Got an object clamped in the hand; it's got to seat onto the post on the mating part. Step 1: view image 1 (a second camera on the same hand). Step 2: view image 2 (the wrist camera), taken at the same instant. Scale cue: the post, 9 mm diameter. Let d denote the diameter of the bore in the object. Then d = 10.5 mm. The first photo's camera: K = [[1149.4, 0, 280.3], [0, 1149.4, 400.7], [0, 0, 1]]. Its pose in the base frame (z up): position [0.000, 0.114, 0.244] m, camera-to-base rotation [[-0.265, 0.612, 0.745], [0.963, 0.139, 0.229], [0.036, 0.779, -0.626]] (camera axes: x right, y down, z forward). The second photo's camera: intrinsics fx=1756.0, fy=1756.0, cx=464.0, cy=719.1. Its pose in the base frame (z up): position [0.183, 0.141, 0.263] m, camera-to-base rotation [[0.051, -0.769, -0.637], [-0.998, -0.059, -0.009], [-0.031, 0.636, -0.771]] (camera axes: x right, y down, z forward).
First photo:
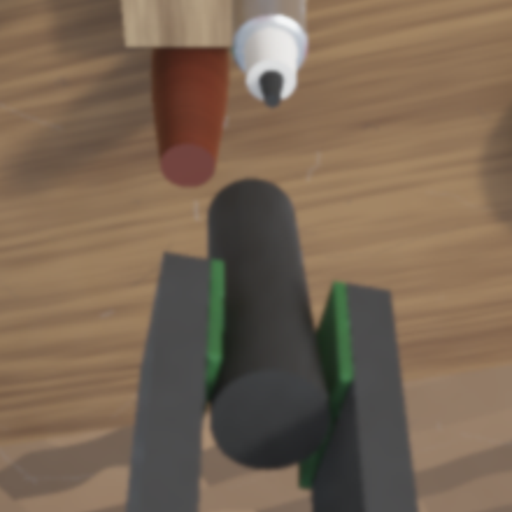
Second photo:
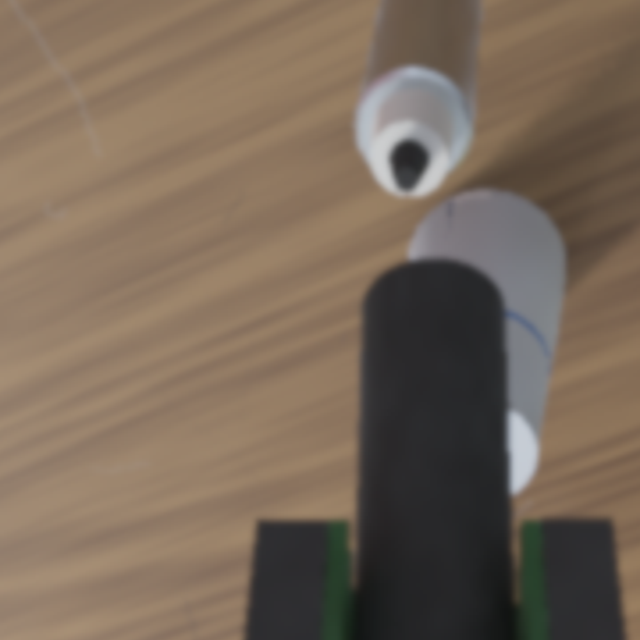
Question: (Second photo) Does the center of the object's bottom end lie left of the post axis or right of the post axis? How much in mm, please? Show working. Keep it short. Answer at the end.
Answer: Leading end at x=433, y=309, post at x=406, y=180
Gap along the axis ≈ 29.2 mm
Pushed straight on, it lands at x=446, y=180
Its miss has a component of 39.8 px right
Scale that way ≈ 9.7 px/mm
Offset = 39.8 / 9.7 = 4.1 mm
So: Right, 4.1 mm
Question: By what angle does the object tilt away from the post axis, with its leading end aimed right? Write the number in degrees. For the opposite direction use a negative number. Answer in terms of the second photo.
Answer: -5
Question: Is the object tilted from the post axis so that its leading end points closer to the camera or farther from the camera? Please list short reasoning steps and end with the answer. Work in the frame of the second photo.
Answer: Leading end at x=433, y=309
30 mm back along its center line: x=434, y=575
If it were straight, that would be at x=416, y=487
The difference has a component of 95.8 px farther from the camera
At about 10.57 px/mm, that's 95.8 / 10.57 = 9.1 mm
Its rear end leans asin(9.1 / 30) = 18° that way, so its leading end points closer to the camera
So: Closer
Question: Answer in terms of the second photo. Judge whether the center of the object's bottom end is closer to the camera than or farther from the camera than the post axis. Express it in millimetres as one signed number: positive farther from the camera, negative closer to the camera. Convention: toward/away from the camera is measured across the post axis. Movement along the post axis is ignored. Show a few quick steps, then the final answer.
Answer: The second photo: leading end at x=433, y=309, post at x=406, y=180
The first photo: leading end at x=251, y=219, post at x=272, y=101
Let g be the gap along the axis, d the offset away from the second photo's camera, and s the offset to the right in the second photo
s ≈ 4.1 mm
In the second photo it looks 10.7 mm out along the axis: 0.39 g + 0.92 d - 0.03 s = 10.7
In the first photo it looks 16.6 mm out along the axis: 0.6 g - 0.74 d - 0.3 s = 16.6
Solving: g = 29.0 mm, d = -0.5 mm
So: -0.5
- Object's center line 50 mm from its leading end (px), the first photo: x=268, y=405
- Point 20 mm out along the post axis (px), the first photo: x=276, y=181
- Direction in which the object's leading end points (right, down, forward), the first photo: [-0.06, -0.54, 0.84]
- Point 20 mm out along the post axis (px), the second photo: x=394, y=265
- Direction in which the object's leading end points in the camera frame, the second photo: [-0.01, -0.84, 0.54]
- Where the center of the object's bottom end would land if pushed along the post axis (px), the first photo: x=247, y=97
